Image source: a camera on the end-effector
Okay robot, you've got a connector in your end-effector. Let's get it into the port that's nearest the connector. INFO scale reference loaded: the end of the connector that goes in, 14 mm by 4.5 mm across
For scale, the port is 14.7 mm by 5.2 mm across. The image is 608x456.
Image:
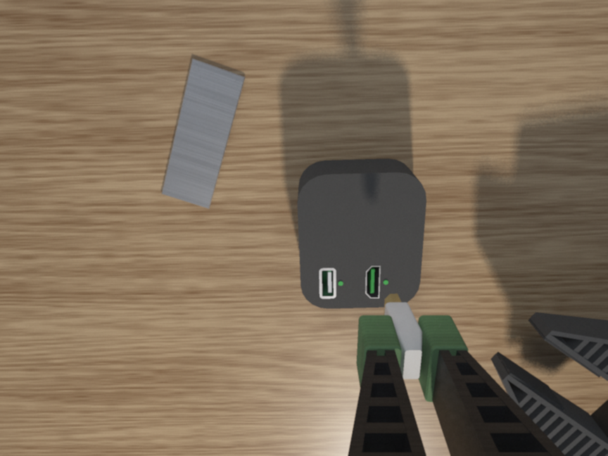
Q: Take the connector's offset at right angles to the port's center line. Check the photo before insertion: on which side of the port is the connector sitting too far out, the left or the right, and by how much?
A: The right, 3 mm
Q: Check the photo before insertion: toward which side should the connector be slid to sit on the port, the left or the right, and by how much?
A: The left, 3 mm
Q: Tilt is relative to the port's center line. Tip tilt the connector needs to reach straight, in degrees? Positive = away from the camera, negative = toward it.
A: -3°
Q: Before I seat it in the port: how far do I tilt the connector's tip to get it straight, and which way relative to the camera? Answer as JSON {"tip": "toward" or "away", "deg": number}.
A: {"tip": "toward", "deg": 3}
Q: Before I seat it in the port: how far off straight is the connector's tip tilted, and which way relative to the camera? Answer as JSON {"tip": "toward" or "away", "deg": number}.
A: {"tip": "away", "deg": 3}
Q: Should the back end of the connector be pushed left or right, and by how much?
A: Left, 3°
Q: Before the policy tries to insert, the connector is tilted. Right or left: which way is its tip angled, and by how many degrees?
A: Left, 3 degrees
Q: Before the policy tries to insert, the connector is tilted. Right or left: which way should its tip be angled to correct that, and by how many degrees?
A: Right, 3 degrees
